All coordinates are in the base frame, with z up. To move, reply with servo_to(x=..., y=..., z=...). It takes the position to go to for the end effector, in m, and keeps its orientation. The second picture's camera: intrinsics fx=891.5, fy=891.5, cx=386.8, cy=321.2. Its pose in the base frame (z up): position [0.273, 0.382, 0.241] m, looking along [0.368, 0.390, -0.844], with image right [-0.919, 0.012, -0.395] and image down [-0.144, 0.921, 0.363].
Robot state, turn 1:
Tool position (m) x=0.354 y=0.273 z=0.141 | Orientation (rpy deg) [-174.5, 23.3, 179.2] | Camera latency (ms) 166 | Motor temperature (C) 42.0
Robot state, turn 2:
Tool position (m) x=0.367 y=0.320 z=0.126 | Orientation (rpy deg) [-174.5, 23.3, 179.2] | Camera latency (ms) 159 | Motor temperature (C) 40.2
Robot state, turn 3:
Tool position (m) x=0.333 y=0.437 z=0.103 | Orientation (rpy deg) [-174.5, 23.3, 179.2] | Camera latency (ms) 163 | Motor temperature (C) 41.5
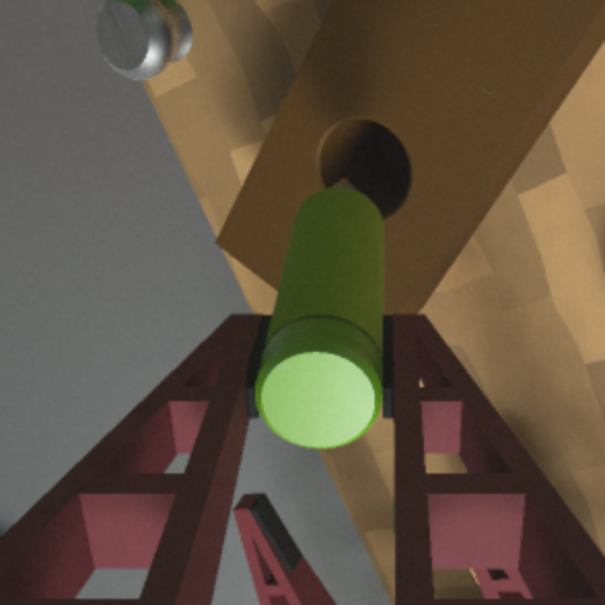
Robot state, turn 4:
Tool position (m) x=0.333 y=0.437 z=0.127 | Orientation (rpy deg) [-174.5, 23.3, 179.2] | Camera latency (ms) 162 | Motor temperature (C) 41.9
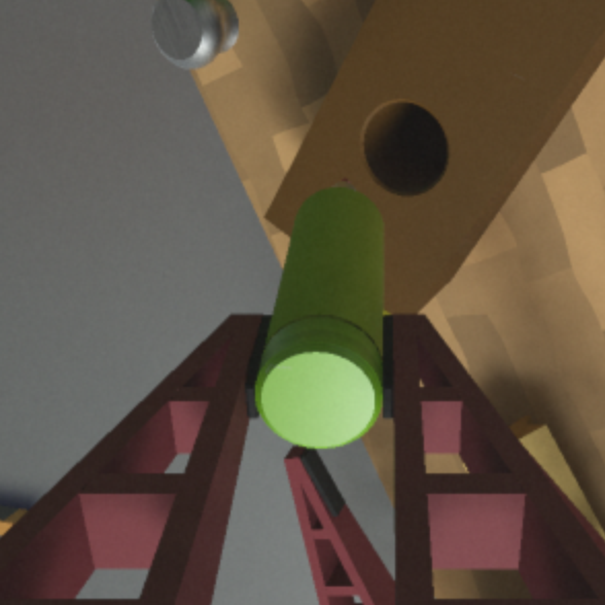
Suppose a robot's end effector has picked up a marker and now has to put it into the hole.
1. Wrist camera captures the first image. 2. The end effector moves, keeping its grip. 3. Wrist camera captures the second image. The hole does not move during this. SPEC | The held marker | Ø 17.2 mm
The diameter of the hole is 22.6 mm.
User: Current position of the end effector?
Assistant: x=0.333 y=0.437 z=0.127
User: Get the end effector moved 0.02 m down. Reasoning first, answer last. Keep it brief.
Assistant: Now at x=0.333 y=0.437 z=0.127
Move by x=0.000 y=0.000 z=-0.020
x: 0.333 + 0.000 = 0.333
y: 0.437 + 0.000 = 0.437
z: 0.127 - 0.020 = 0.107
So: servo_to(x=0.333, y=0.437, z=0.107)
